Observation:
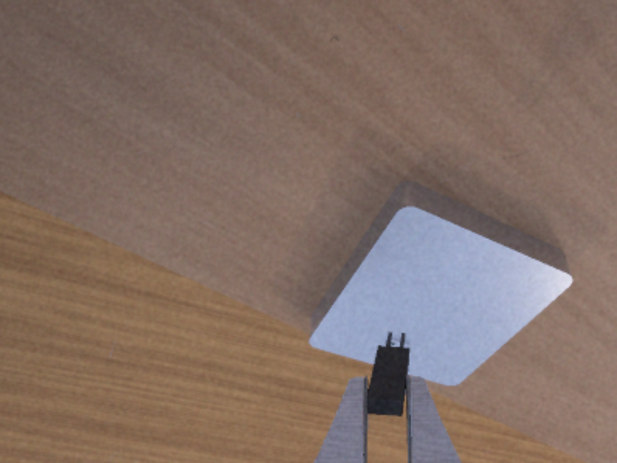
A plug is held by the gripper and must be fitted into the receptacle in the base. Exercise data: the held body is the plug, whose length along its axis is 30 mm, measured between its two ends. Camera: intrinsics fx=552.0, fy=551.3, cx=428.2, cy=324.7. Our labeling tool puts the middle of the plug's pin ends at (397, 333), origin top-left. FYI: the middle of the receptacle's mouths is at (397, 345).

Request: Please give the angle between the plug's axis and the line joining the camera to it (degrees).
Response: 33 deg
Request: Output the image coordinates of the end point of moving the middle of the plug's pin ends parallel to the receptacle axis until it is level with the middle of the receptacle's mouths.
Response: (395, 264)
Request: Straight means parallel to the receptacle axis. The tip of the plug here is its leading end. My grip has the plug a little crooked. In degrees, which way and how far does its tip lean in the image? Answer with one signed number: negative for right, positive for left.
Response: -6°
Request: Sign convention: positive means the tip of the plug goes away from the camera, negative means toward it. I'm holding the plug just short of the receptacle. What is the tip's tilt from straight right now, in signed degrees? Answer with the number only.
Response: 19
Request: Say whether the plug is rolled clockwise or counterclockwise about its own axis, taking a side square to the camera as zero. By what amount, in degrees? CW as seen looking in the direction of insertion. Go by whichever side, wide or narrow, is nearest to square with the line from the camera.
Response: Can't tell exactly from this view: somewhere between 15 deg clockwise and 28 deg counterclockwise. I'd look again from closer, or from another side.
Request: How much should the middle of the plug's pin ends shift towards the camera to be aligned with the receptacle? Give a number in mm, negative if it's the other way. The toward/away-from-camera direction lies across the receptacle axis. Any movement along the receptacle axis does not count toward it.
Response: -40
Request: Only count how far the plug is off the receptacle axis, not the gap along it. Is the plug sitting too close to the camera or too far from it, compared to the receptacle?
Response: Too close
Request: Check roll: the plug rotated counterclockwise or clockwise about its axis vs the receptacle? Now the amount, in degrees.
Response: Unclear from this view: probably between 1 deg counterclockwise and 43 deg counterclockwise. A closer look or another angle would help.
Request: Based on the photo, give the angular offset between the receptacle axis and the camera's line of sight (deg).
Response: 53 deg
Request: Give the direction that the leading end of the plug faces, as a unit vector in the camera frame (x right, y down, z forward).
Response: [0.04, -0.53, 0.85]
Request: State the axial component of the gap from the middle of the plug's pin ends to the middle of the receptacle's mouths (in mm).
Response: 26 mm
